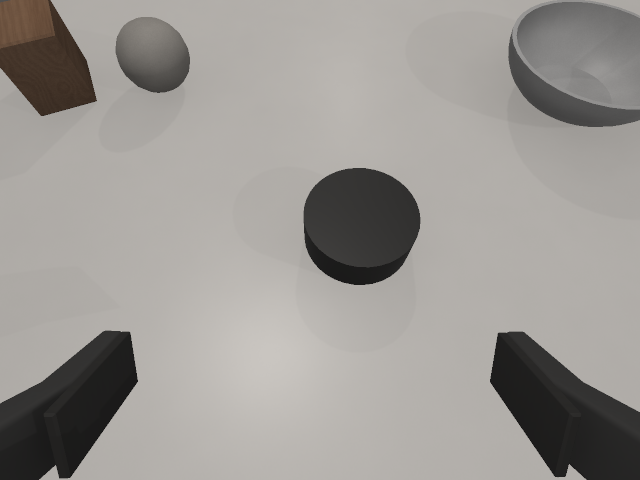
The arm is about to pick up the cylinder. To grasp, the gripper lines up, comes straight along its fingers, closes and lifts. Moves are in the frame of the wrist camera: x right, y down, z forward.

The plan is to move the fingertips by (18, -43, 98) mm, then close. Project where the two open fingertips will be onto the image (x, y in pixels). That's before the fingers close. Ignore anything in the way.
(257, 219) and (442, 220)

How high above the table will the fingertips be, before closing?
22 mm

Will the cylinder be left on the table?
No

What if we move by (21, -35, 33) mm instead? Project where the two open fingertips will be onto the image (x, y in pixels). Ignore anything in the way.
(237, 231) and (509, 233)

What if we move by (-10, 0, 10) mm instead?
(117, 346) and (444, 347)
